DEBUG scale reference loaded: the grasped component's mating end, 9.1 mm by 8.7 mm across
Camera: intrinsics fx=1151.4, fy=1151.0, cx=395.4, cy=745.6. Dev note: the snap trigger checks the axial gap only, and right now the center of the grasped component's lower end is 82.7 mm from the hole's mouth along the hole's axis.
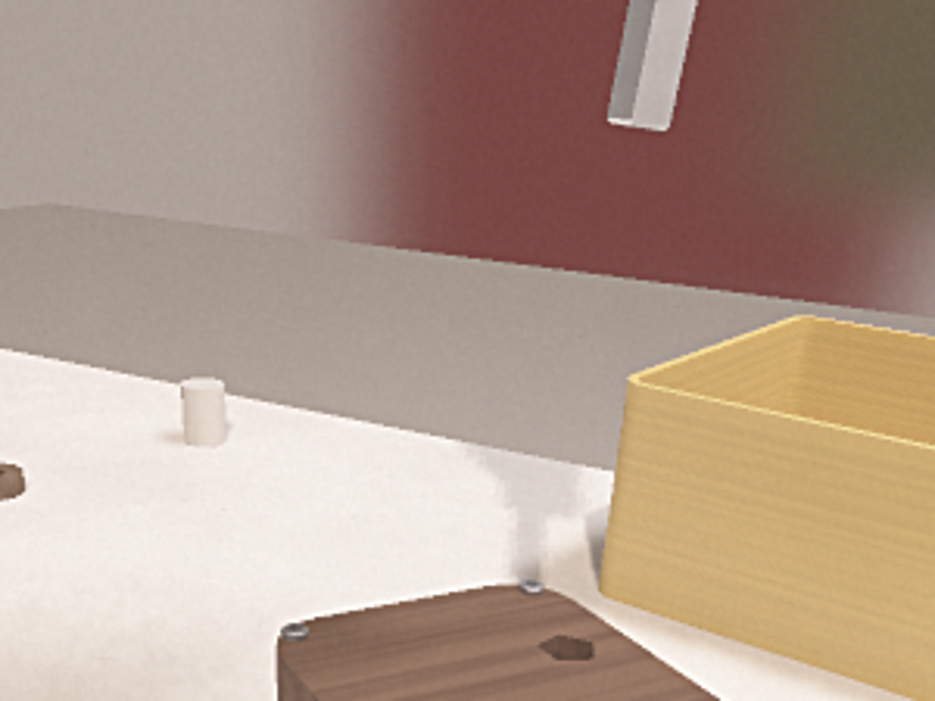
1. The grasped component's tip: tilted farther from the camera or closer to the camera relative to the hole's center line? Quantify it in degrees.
4° closer
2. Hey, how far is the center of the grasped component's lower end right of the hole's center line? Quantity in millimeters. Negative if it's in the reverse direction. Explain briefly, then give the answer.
Tip at (639, 127), hole at (568, 648)
Gap along the axis ≈ 82.7 mm
Pushed straight in, it lands at (571, 647)
Its miss has a component of 3.0 px right
Scale that way ≈ 5.62 px/mm
Offset = 3.0 / 5.62 = 0.5 mm
So: 0.5
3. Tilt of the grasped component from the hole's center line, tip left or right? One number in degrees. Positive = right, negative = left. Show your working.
Tip at (639, 127)
10 mm back along its center line: (656, 45)
If it were straight, that would be at (650, 44)
The difference has a component of 6.2 px right
At about 7.38 px/mm, that's 6.2 / 7.38 = 0.8 mm
Its top leans asin(0.8 / 10) = 5° that way, so its tip points left
So: -5
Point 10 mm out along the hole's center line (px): (574, 597)
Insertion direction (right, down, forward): [-0.04, 0.85, 0.53]
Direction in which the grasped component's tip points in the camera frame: [-0.13, 0.87, 0.48]
